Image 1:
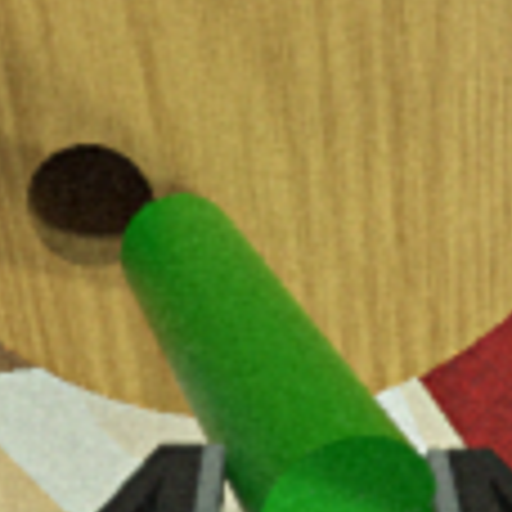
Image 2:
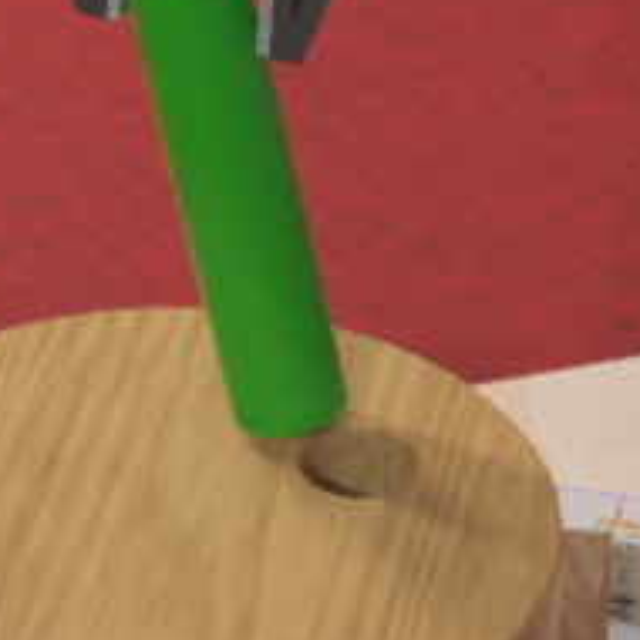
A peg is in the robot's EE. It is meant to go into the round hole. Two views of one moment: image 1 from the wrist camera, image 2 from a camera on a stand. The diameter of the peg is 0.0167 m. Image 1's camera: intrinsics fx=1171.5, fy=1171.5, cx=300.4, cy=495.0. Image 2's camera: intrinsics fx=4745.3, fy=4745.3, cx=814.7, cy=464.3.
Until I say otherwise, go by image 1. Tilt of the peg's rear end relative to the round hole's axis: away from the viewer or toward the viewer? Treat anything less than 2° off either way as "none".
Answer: toward
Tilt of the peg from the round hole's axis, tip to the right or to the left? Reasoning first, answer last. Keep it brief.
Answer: Tip at (180, 254)
50 mm back along its center line: (285, 417)
If it were straight, that would be at (180, 429)
The difference has a component of 103.2 px to the right
At about 9.89 px/mm, that's 103.2 / 9.89 = 10.4 mm
Its rear end leans asin(10.4 / 50) = 12° that way, so its tip points to the left
So: left
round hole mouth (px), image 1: (91, 207)
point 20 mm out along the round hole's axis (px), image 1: (80, 259)
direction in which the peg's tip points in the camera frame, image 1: [-0.30, -0.50, 0.82]
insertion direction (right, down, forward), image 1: [-0.09, -0.52, 0.85]
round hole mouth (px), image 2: (360, 462)
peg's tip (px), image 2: (290, 405)
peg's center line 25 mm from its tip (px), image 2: (252, 253)
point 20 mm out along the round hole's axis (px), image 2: (361, 343)
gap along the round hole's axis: 3.9 mm
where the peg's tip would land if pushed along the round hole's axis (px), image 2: (290, 428)
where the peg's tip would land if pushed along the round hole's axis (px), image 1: (180, 244)
